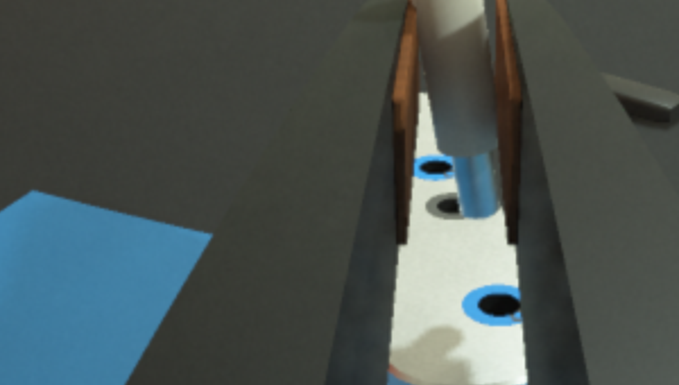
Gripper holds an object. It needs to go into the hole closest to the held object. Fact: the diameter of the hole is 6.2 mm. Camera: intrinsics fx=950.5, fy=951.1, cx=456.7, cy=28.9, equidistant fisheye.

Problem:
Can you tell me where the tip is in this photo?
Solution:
[481, 214]
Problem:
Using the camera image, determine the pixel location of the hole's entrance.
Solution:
[499, 304]
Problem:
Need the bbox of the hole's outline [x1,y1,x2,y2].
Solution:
[477, 293, 520, 317]
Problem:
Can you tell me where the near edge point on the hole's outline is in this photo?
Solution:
[499, 317]
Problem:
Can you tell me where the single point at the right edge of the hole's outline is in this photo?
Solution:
[521, 305]
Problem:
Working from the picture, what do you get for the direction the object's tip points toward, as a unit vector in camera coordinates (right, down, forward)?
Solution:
[0.15, 0.94, 0.31]
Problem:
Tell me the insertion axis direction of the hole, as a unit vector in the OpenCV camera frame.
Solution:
[0.00, 0.95, 0.31]
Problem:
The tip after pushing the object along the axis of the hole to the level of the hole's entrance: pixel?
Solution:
[479, 297]
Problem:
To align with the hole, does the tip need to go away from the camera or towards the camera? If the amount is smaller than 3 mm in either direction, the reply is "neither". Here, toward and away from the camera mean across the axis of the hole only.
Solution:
neither
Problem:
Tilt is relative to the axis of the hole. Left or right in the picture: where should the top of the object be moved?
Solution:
Right
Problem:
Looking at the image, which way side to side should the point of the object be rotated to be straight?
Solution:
Left
